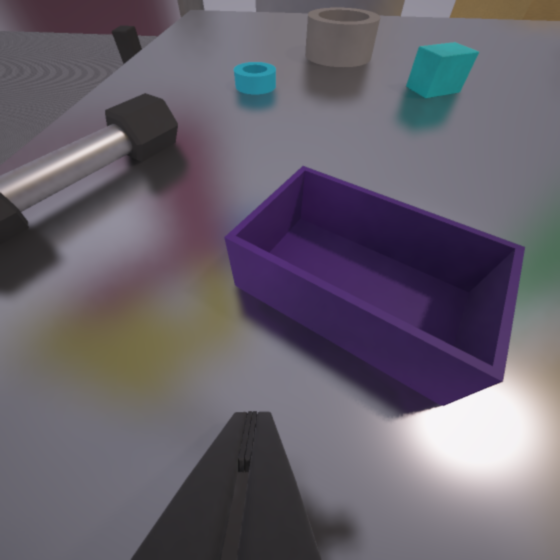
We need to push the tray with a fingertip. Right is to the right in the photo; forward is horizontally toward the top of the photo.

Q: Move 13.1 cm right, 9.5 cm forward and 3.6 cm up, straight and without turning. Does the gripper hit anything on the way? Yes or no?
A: Yes

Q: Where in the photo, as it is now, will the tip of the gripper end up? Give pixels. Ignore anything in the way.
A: (507, 205)

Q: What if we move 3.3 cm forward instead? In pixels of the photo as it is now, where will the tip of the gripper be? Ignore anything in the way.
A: (256, 342)

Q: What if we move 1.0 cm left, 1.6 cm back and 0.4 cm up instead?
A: (223, 461)

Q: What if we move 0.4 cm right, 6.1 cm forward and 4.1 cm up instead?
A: (262, 244)
